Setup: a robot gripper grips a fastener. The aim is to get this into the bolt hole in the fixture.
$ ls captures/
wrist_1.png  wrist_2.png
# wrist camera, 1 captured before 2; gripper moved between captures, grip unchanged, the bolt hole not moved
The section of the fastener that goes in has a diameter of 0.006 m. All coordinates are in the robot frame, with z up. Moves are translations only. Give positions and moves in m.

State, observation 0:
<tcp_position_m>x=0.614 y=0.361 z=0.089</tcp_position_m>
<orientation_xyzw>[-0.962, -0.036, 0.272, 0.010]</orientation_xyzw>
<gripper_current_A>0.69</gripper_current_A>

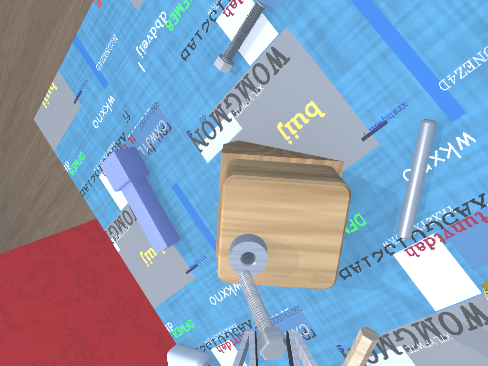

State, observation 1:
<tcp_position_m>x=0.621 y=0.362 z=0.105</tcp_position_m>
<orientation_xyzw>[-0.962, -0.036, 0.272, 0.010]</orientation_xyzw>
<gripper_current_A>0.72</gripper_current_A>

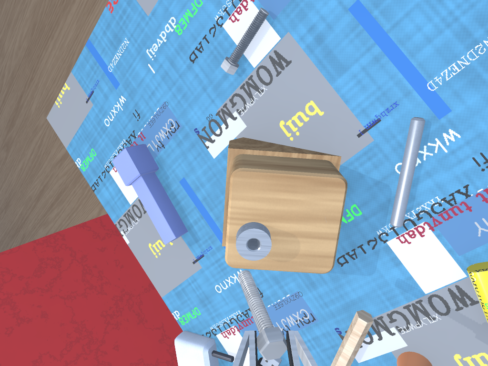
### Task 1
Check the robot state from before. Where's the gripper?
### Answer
x=0.621 y=0.362 z=0.105

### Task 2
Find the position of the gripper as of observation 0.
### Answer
x=0.614 y=0.361 z=0.089
